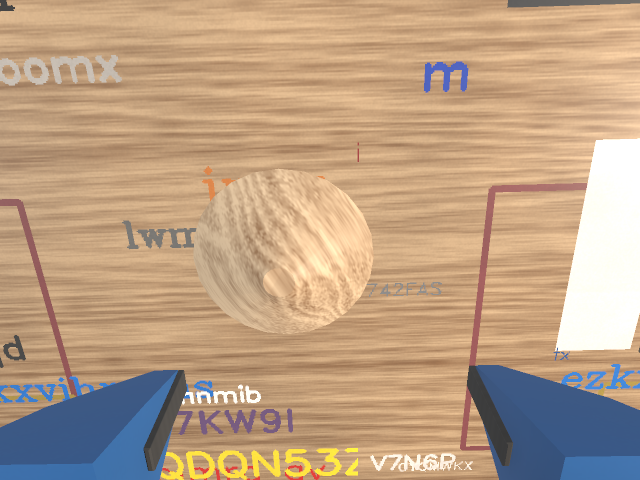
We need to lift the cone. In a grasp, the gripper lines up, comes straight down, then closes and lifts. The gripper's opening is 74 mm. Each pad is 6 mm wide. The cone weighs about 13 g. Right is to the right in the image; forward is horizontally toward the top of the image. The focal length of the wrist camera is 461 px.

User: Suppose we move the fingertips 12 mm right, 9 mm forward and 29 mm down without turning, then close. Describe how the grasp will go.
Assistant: A finger hits the cone on the way in.

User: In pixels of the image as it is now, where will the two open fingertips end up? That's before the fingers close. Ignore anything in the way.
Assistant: [247, 293] and [482, 289]

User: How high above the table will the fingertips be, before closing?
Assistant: 13 mm

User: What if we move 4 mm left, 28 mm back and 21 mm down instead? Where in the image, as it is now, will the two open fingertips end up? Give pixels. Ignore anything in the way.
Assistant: [200, 406] and [426, 403]

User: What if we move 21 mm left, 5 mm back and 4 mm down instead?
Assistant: [115, 384] and [383, 380]
